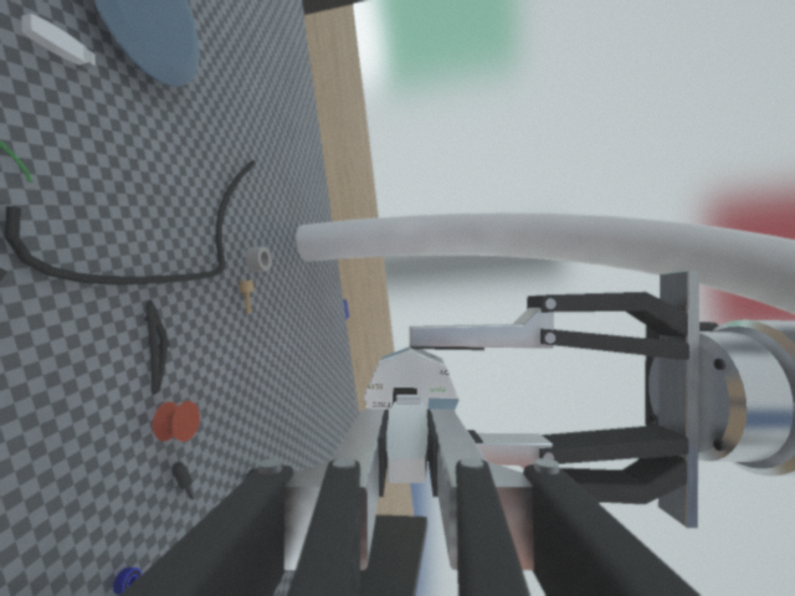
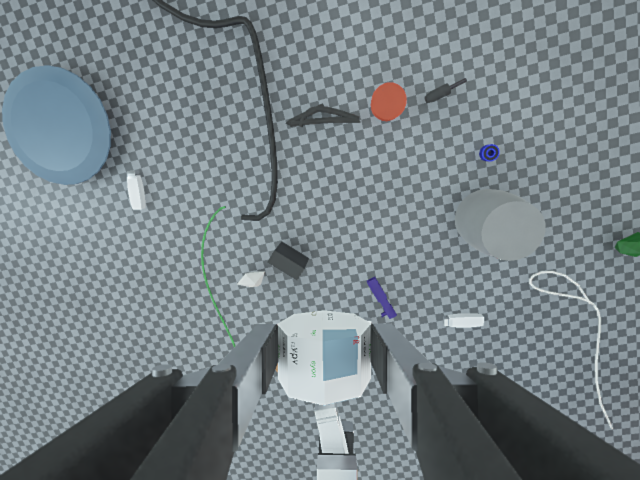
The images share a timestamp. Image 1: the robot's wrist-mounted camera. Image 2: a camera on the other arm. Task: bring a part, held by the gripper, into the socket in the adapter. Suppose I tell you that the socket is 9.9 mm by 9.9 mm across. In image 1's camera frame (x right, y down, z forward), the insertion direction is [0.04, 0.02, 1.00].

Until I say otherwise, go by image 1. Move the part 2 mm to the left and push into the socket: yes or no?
No. Swing the part's rear end 12° toward the top of the picture, pivoting on its leading end. Then make that move, and guide it straight in.
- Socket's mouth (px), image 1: [404, 399]
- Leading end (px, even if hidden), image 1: [409, 405]
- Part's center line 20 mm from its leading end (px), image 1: [408, 430]
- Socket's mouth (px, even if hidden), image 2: [325, 377]
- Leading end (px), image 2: [324, 402]
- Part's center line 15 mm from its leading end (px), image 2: [331, 435]
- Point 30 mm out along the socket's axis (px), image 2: [325, 441]
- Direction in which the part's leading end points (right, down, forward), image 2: [-0.21, -0.98, -0.07]
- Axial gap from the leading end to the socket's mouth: 11 mm
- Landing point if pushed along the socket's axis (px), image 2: [324, 379]
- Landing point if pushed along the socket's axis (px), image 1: [409, 399]
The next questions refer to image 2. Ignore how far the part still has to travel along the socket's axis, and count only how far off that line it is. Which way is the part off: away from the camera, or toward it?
toward
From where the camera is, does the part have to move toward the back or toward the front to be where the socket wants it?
back
